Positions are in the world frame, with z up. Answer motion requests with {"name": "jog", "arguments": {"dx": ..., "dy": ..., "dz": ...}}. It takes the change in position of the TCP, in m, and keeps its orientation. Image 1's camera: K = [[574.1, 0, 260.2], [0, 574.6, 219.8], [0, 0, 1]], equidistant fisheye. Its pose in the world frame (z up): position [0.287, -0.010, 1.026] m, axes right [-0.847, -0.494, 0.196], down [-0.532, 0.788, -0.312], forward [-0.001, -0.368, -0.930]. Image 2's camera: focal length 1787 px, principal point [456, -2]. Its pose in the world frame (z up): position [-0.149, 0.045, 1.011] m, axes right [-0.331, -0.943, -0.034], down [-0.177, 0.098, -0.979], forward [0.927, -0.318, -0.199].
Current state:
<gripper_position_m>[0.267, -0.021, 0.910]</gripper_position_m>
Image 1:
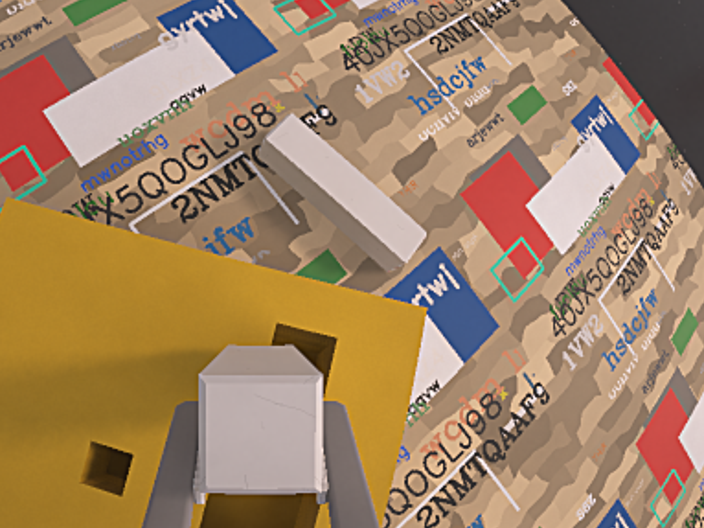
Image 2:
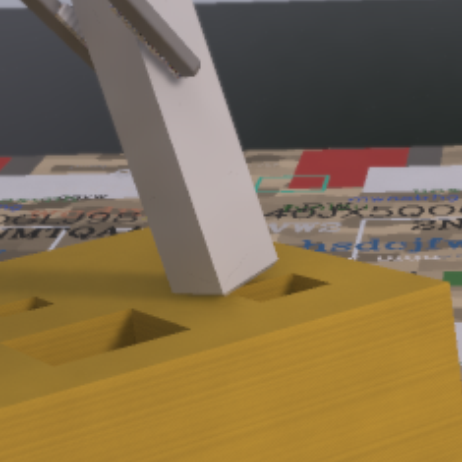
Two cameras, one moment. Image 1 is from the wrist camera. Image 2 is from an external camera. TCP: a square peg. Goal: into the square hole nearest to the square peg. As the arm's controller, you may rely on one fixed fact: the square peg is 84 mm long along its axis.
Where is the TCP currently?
[0.267, -0.021, 0.910]
